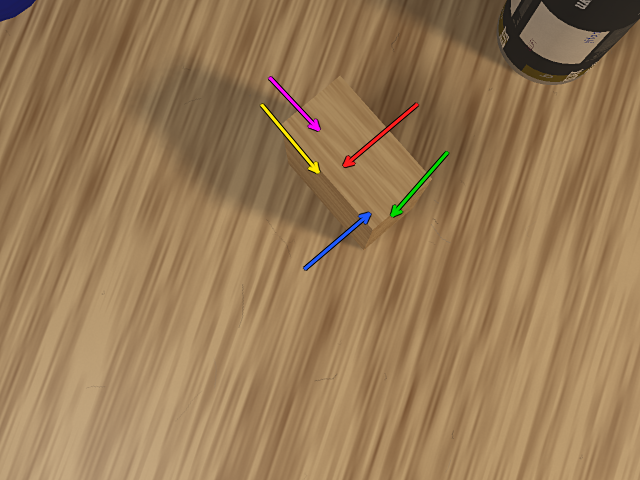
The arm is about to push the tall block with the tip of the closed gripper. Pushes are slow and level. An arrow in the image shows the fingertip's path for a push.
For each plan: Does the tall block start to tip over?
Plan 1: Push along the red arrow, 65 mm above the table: Yes.
